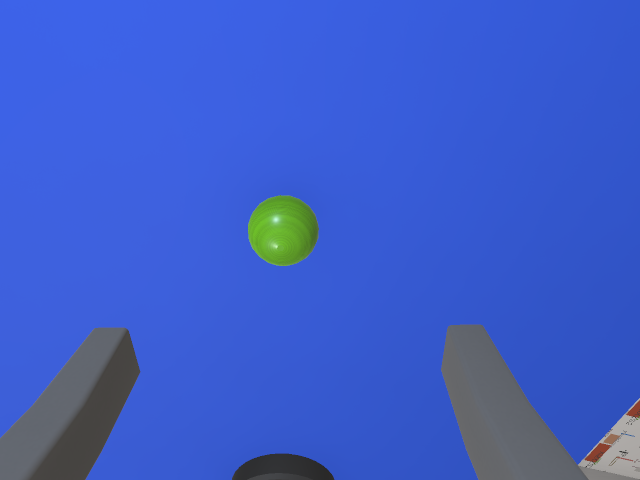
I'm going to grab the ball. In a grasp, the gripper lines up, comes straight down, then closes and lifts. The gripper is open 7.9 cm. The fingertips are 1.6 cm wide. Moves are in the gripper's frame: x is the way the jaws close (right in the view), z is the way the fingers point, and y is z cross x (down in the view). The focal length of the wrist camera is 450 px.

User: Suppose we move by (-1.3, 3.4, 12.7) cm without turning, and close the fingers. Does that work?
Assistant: Yes

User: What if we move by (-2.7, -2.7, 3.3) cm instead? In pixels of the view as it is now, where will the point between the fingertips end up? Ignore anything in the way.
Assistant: (200, 200)

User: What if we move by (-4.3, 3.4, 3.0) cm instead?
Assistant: (177, 364)

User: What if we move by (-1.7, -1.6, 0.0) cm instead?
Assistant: (215, 298)
